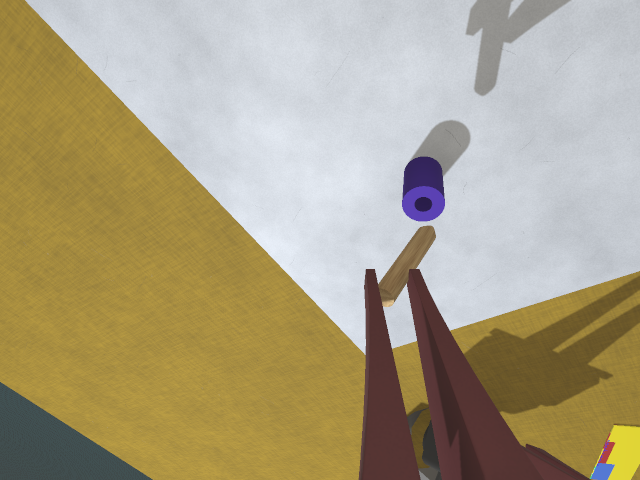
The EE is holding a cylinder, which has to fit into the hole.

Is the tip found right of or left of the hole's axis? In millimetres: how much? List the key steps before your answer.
Tip at x=430, y=228, hole at x=423, y=204
Gap along the axis ≈ 30.7 mm
Pushed straight in, it lands at x=429, y=194
Its miss has a component of 6.2 px right
Scale that way ≈ 1.95 px/mm
Offset = 6.2 / 1.95 = 3.2 mm
Answer: 3.2 mm right

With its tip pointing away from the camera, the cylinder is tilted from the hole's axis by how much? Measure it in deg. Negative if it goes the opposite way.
4

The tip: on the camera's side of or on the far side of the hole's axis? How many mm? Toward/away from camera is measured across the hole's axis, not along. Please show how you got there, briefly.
Tip at x=430, y=228, hole at x=423, y=204
Gap along the axis ≈ 30.7 mm
Pushed straight in, it lands at x=429, y=194
Its miss has a component of 9.2 px towards the camera
Scale that way ≈ 1.61 px/mm
Offset = 9.2 / 1.61 = 5.7 mm
Answer: 5.7 mm to the camera's side

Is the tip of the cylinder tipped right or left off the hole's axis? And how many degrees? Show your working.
Tip at x=430, y=228
50 mm back along its center line: x=386, y=292
If it were straight, that would be at x=432, y=306
The difference has a component of 46.2 px left
At about 2.68 px/mm, that's 46.2 / 2.68 = 17.2 mm
Its tail end leans asin(17.2 / 50) = 20° that way, so its tip points right
Answer: 20 degrees right

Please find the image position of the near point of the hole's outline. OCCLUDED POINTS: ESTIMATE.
x=423, y=196

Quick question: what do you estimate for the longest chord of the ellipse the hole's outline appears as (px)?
18

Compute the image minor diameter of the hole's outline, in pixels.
15

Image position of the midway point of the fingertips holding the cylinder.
x=390, y=275

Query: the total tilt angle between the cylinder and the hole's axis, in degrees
21
